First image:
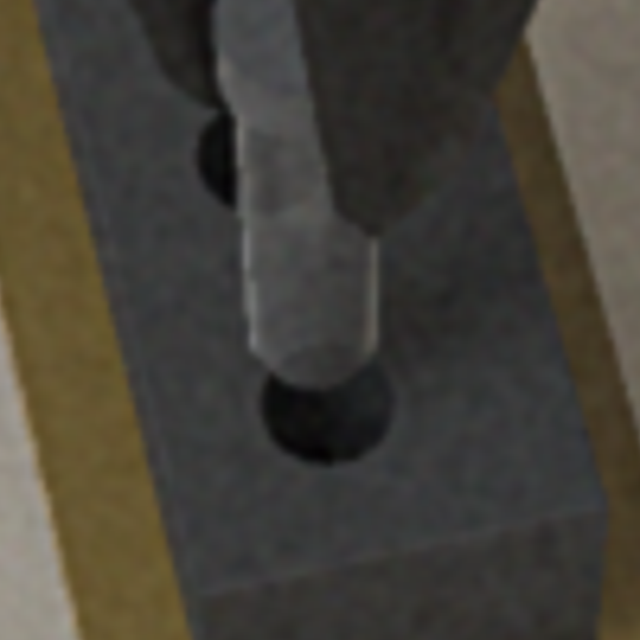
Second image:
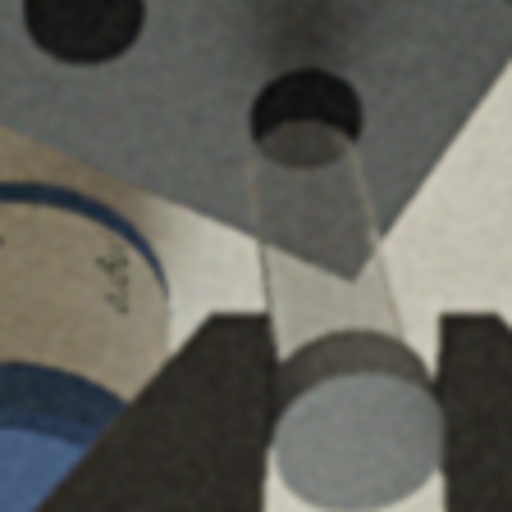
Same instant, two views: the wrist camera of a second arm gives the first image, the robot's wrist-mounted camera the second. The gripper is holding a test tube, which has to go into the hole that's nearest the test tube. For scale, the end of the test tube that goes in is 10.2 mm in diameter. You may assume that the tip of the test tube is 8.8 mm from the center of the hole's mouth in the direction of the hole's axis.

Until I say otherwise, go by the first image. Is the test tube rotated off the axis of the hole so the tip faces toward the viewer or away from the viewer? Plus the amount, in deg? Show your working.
If it were straight, the test tube would be seen about 31° from end-on
It's seen about 32° from end-on
Its back end leans 32 - 31 = 1° away from the viewer, so its tip points toward the viewer
Answer: toward, 1°
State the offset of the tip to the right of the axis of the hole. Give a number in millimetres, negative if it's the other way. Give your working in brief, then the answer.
Tip at (313, 335), hole at (327, 404)
Gap along the axis ≈ 8.8 mm
Pushed straight in, it lands at (317, 394)
Its miss has a component of 9.4 px to the left
Scale that way ≈ 12.27 px/mm
Offset = 9.4 / 12.27 = 0.8 mm
Answer: -0.8
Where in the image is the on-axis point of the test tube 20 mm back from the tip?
(308, 186)
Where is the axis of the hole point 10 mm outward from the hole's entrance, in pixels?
(323, 337)
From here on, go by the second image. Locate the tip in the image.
(302, 166)
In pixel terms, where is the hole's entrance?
(306, 119)
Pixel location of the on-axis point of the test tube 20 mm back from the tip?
(327, 289)
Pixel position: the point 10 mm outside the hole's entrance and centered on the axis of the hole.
(317, 173)
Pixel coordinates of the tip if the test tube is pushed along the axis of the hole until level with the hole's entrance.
(293, 119)
